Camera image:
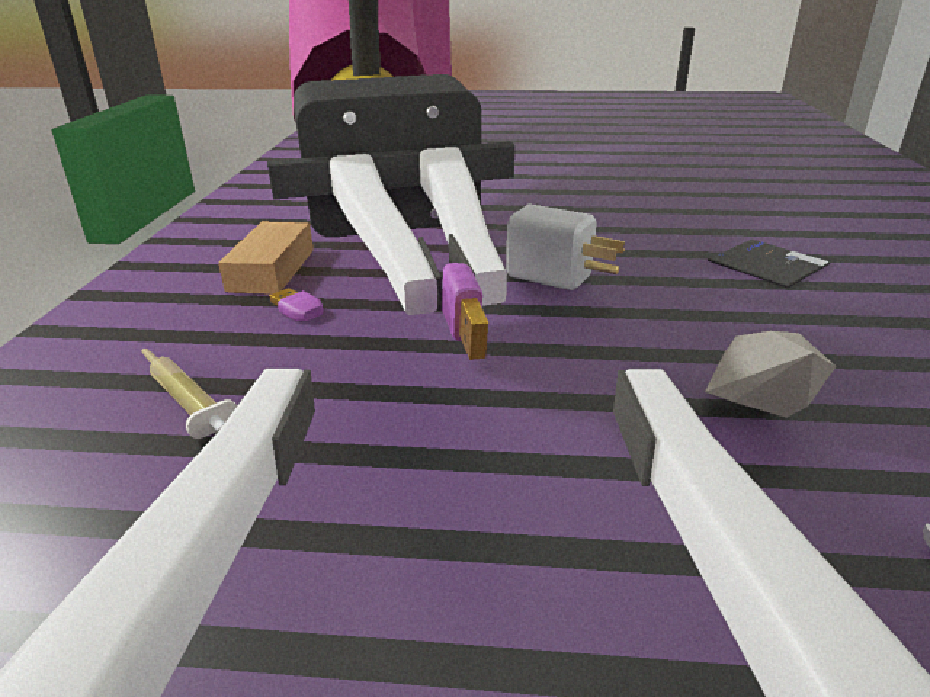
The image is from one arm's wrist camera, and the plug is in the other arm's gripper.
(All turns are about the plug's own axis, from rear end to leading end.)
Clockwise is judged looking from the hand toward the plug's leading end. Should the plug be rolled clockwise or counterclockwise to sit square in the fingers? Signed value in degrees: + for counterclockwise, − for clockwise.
-2

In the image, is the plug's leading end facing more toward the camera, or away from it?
toward
